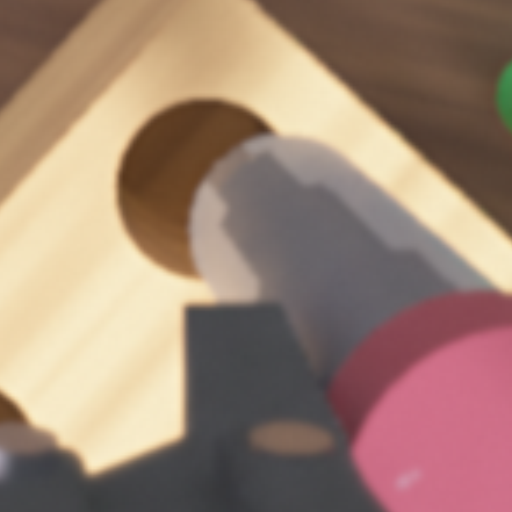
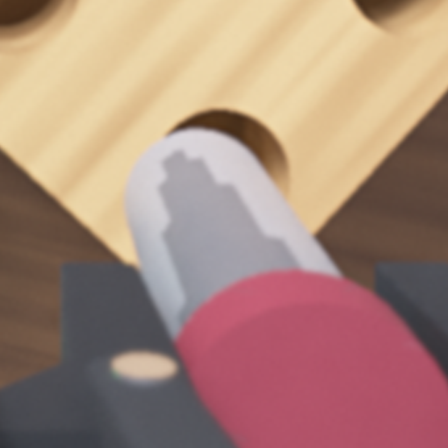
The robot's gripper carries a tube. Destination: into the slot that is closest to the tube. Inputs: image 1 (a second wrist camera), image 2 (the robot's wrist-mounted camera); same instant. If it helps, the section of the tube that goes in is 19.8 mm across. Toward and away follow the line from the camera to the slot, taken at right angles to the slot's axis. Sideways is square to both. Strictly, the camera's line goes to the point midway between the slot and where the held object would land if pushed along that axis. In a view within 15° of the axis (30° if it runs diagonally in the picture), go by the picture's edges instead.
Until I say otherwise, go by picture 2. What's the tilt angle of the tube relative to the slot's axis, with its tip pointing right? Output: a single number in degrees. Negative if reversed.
3
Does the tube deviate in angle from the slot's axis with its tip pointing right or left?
right
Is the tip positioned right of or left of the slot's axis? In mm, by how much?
left, 6.3 mm
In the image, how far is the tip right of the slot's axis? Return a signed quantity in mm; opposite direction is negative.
-6.3
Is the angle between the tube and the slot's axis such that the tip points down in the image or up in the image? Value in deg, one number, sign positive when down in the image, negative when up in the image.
-1
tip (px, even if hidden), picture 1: (284, 227)
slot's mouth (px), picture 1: (206, 189)
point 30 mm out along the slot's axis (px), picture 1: (242, 264)
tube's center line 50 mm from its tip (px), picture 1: (417, 386)
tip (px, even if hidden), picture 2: (196, 201)
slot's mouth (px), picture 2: (220, 177)
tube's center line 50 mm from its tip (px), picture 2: (261, 334)
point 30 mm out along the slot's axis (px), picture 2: (267, 234)
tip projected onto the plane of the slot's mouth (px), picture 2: (177, 175)
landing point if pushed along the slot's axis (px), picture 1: (262, 192)
